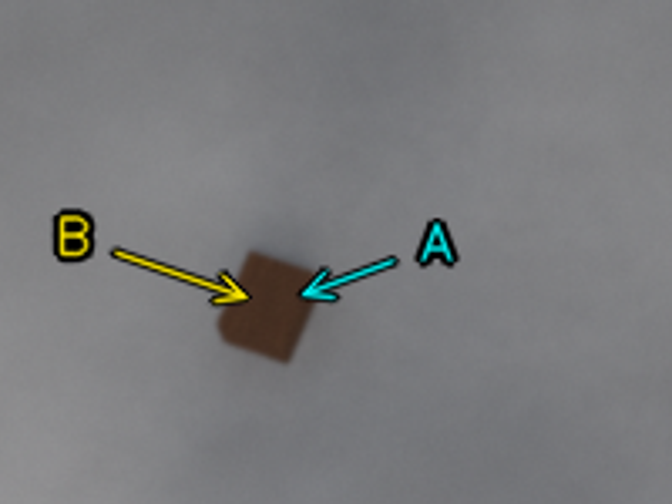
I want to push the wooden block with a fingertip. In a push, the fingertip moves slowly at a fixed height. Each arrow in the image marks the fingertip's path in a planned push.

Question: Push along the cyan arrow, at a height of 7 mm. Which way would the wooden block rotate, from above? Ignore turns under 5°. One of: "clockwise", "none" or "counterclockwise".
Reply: counterclockwise
